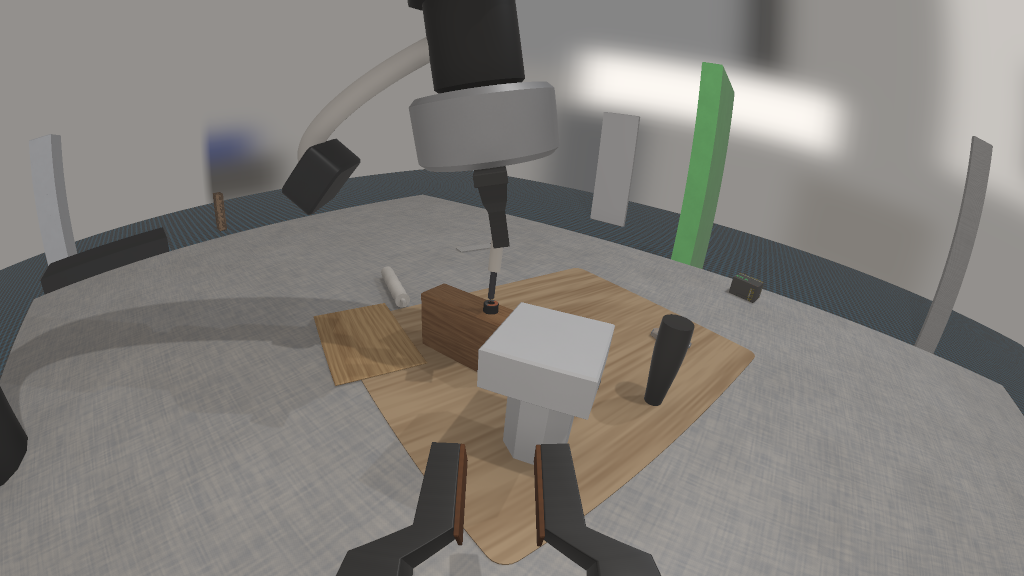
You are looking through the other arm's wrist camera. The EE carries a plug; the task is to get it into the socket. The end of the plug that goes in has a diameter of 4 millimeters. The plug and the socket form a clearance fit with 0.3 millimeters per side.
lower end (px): (490,298)
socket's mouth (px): (491,302)
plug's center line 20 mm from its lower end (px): (494,267)
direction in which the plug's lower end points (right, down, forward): [-0.12, 0.94, 0.32]
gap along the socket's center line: 2.1 mm
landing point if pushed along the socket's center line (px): (490,301)
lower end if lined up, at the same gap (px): (491,299)
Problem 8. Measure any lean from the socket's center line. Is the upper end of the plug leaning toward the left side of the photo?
No
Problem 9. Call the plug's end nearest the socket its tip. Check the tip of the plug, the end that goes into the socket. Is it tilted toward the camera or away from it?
Toward the camera
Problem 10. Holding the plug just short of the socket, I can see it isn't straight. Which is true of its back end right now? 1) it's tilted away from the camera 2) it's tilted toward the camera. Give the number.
1
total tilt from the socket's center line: 6°
